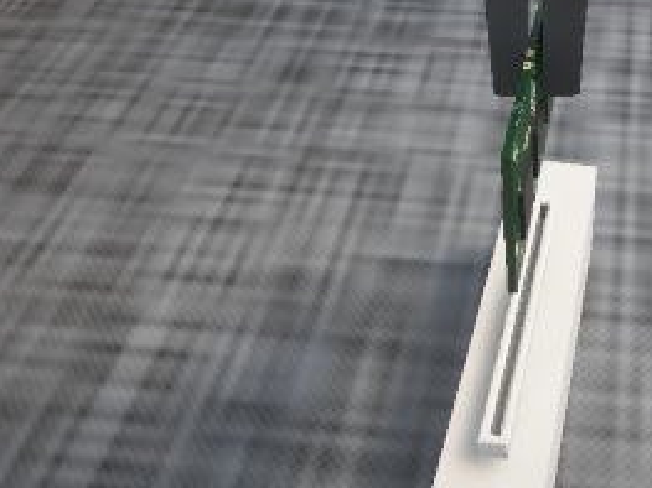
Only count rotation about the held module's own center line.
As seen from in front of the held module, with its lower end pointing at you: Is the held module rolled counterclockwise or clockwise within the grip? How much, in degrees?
8.4 degrees counterclockwise
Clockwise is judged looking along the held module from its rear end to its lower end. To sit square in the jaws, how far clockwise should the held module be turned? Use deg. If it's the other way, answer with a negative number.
-8.4
